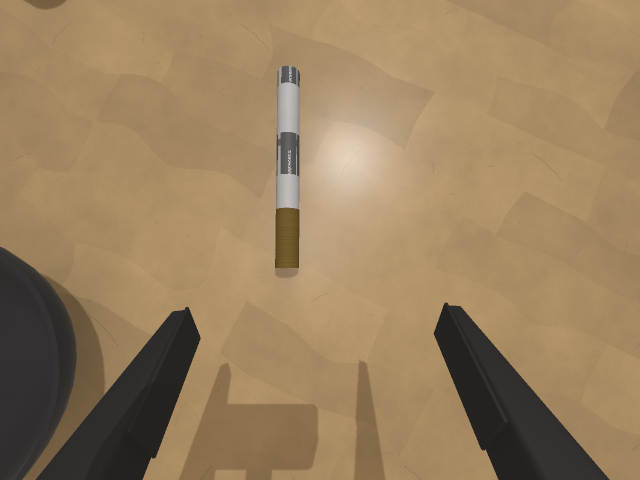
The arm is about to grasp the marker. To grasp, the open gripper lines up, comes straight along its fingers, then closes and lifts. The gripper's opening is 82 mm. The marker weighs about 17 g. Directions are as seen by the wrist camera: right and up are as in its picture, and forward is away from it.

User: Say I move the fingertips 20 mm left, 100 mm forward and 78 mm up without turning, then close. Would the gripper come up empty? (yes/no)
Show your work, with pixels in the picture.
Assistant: Open fingertips: (230, 166) and (349, 164)
Their height above the table: 12 mm
Way in: clear.
The fingers overlap it by 12 mm from their tips.
Width at the pads: 15 mm
Once gripped, the pads press on it head-on.
Weight: about 17 g
Center of mass: (287, 168)
The pads can hold that.
Answer: no

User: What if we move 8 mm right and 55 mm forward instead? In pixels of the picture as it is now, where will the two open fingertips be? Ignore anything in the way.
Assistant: (256, 292) and (411, 289)

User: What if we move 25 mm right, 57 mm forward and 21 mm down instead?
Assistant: (288, 331) and (441, 328)
